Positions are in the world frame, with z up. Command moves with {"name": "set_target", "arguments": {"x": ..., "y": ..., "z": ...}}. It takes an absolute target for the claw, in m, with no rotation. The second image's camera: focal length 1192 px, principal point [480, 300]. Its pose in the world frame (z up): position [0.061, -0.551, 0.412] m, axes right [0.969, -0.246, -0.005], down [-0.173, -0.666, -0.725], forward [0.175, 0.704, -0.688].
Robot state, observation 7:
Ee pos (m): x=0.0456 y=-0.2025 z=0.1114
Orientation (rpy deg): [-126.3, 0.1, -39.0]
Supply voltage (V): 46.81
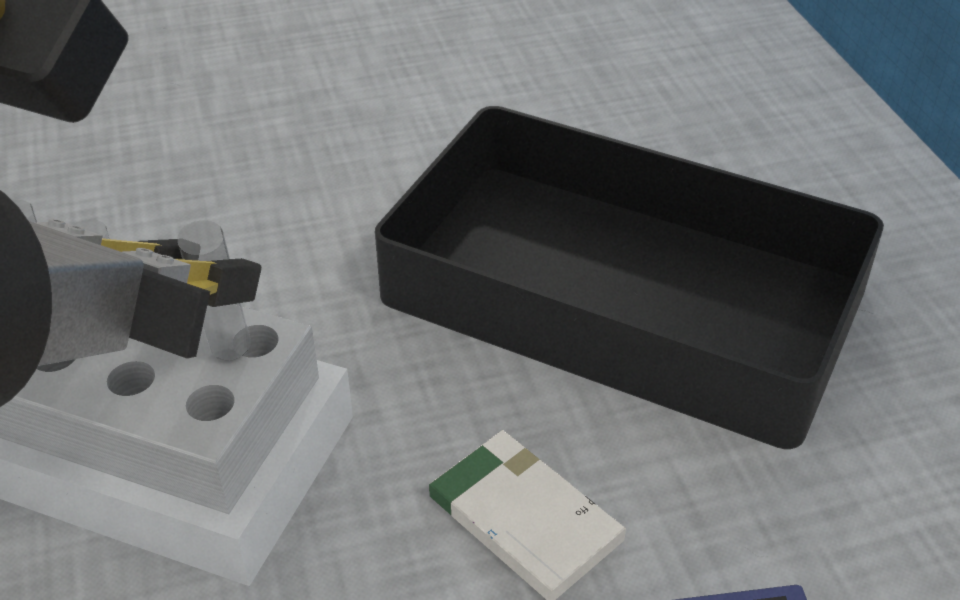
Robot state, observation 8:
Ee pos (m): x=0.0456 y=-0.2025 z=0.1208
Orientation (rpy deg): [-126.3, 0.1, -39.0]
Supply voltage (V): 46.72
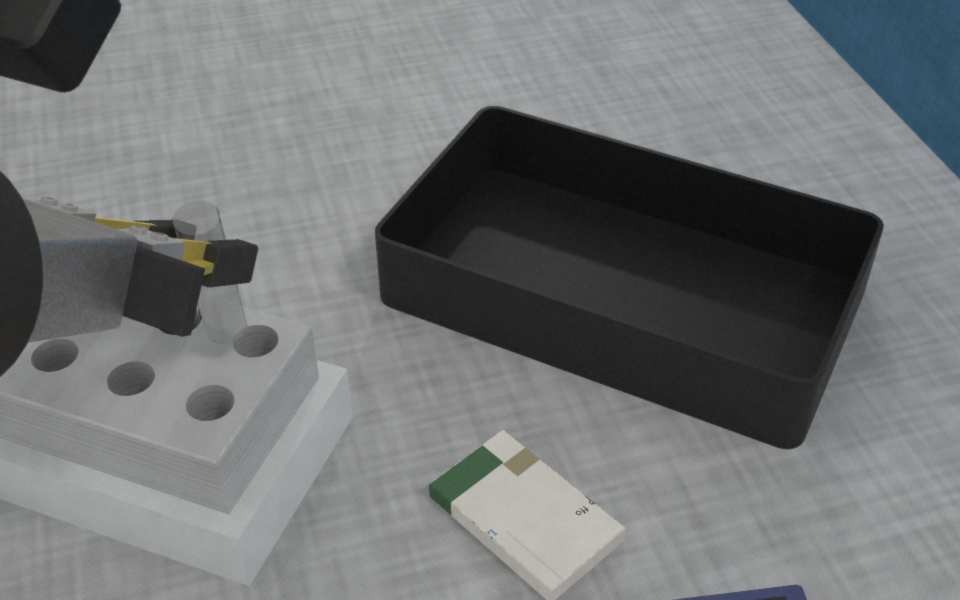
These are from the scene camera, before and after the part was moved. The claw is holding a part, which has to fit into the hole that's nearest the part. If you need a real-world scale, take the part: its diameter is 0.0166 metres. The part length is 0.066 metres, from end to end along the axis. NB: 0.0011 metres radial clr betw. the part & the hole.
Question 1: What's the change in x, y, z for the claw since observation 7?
x=0.0000 y=0.0000 z=0.0094
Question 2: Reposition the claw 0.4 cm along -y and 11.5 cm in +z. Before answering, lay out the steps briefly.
Now at x=0.0456 y=-0.2025 z=0.1208
Move by x=0.0000 y=-0.0040 z=0.1150
x: 0.0456 + 0.0000 = 0.0456
y: -0.2025 - 0.0040 = -0.2065
z: 0.1208 + 0.1150 = 0.2358
Answer: {"name": "set_target", "arguments": {"x": 0.0456, "y": -0.2065, "z": 0.2358}}
